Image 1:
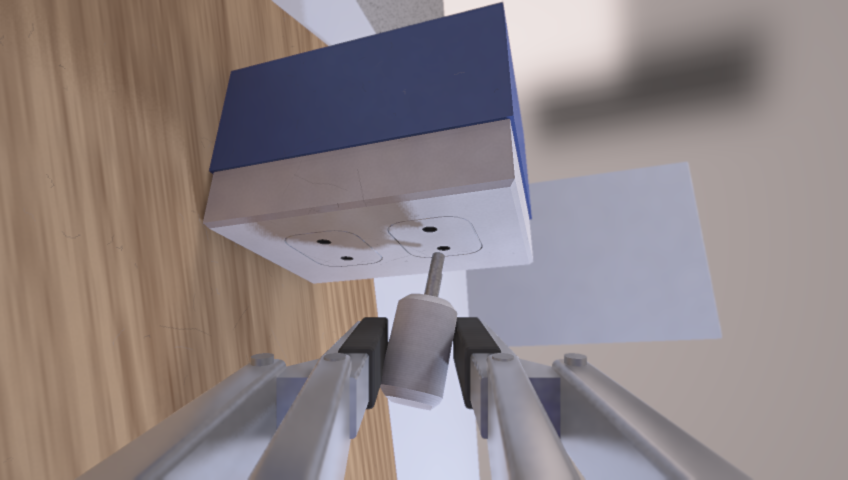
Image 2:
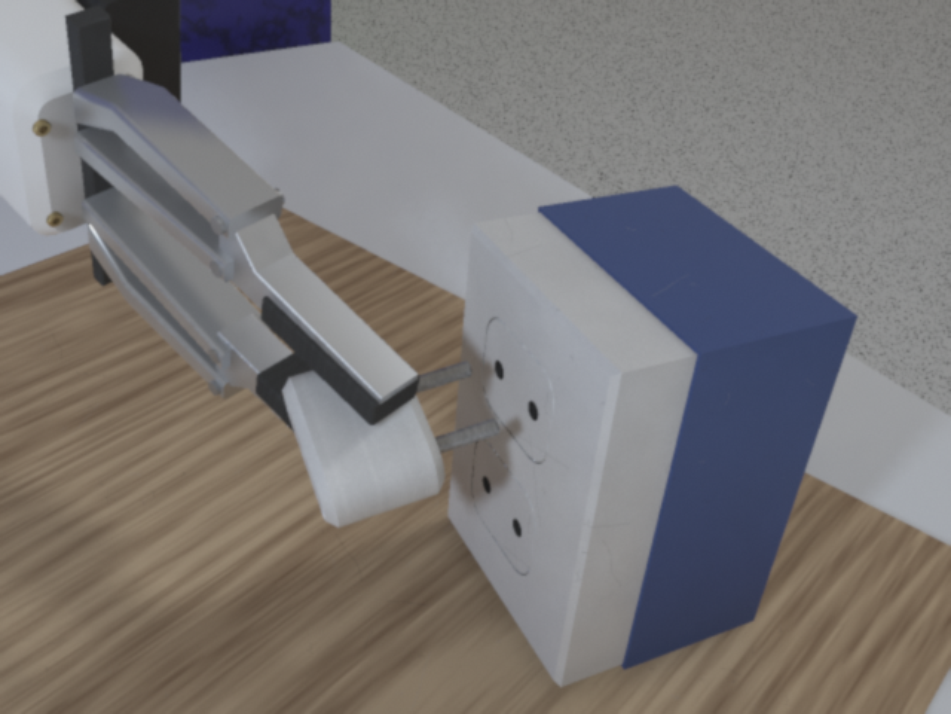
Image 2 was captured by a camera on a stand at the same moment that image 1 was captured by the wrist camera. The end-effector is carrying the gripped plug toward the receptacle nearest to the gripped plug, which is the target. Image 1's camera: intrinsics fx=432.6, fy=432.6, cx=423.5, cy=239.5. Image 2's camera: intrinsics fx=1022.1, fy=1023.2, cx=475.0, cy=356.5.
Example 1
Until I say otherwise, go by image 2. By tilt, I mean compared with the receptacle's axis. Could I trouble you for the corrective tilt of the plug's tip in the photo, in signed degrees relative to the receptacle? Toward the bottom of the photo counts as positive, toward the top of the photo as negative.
+4°
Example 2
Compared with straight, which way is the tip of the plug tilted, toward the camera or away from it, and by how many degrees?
Toward the camera, 10°
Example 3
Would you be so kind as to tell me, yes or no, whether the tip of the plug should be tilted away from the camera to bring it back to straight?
Yes
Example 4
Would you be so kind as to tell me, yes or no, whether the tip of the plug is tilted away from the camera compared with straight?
No
